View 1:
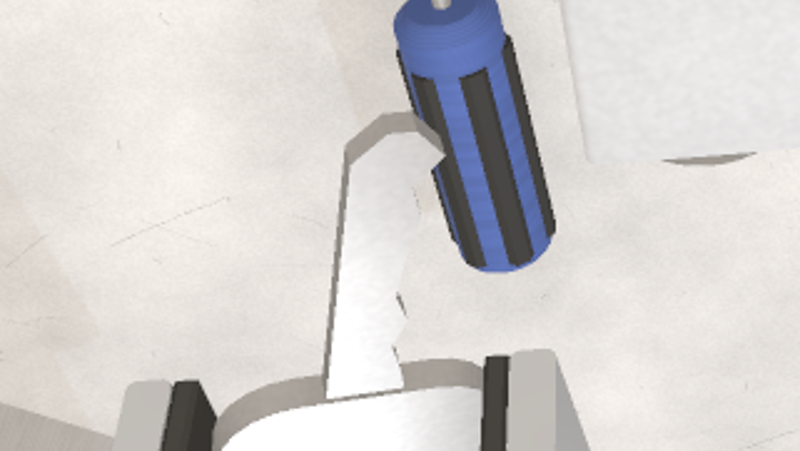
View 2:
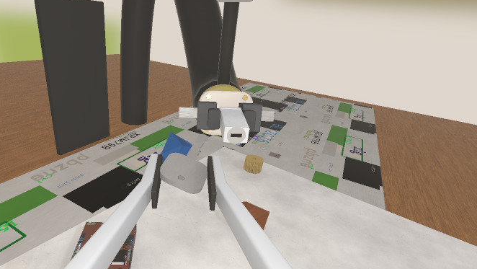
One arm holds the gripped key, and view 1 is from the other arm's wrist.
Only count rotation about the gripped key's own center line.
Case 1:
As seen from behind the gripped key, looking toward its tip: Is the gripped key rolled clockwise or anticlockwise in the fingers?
clockwise
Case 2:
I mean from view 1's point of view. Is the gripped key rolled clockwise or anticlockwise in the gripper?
anticlockwise
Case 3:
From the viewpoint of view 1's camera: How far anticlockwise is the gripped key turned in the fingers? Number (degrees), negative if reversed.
16
